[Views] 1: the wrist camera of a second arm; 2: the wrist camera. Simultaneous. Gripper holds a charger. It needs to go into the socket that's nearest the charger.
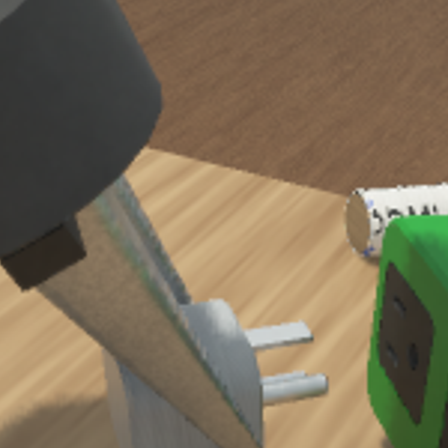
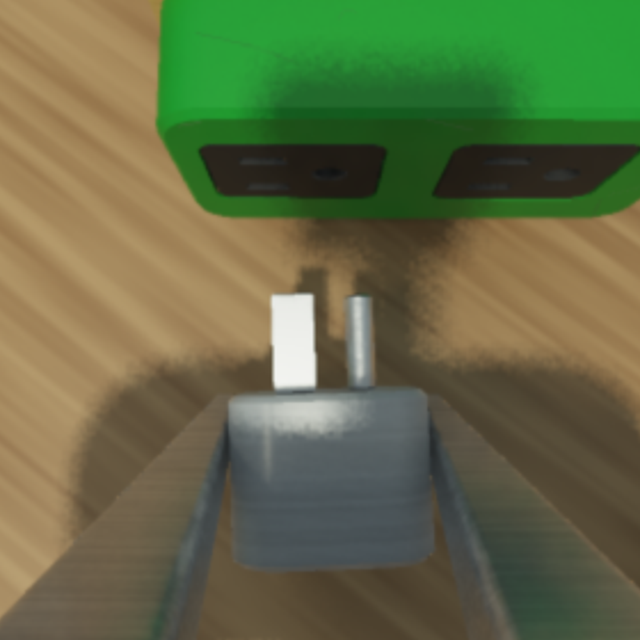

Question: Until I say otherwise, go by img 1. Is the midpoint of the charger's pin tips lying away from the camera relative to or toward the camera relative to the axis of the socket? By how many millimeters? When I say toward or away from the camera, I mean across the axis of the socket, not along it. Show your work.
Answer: Img 1: tip at [317, 369], socket at [403, 342]
Img 2: tip at [323, 296], socket at [295, 174]
Let g be the gap along the axis, d the offset away from img 1's camera, and s the offset downward in img 1
s ≈ 4.2 mm
In img 1 it looks 18.6 mm out along the axis: 0.94 g + 0.35 d = 18.6
In img 2 it looks 4.9 mm across the axis (right is positive): -0.82 d + 0.57 s = 4.9
Solving: g = 20.9 mm, d = -3.1 mm
Answer: toward, 3.1 mm
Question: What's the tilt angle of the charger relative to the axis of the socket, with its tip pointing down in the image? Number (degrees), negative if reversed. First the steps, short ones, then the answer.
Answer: Tip at [317, 369]
30 mm back along its center line: [174, 394]
If it were straight, that would be at [173, 381]
The difference has a component of 12.7 px down in the image
At about 4.97 px/mm, that's 12.7 / 4.97 = 2.6 mm
Its tail end leans asin(2.6 / 30) = 5° that way, so its tip points up in the image
Answer: -5
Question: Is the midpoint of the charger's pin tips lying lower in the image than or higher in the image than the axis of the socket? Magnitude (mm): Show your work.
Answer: Tip at [317, 369], socket at [403, 342]
Gap along the axis ≈ 21.0 mm
Pushed straight in, it lands at [409, 360]
Its miss has a component of 19.2 px down in the image
Scale that way ≈ 4.56 px/mm
Offset = 19.2 / 4.56 = 4.2 mm
Answer: lower, 4.2 mm
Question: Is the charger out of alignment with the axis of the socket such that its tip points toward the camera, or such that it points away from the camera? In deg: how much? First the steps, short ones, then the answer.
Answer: If it were straight, the charger would be seen about 74° from end-on
It's seen about 75° from end-on
Its tail end leans 75 - 74 = 1° away from the camera, so its tip points toward the camera
Answer: toward, 1°
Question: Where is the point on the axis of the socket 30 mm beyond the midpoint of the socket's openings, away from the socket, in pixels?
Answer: [270, 353]
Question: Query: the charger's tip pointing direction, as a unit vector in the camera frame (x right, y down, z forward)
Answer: [0.91, -0.18, 0.37]
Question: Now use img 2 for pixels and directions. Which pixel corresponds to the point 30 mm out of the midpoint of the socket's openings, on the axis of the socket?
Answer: [294, 348]
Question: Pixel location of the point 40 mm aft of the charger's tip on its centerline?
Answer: [332, 538]
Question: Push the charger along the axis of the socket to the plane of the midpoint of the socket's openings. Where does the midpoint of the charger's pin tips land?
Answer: [323, 178]
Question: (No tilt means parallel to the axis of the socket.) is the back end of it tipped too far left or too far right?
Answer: right
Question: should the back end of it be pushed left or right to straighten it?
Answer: left
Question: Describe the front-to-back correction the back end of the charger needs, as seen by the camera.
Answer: Leaning toward the camera
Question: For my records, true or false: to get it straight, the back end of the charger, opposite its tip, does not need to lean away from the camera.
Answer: True
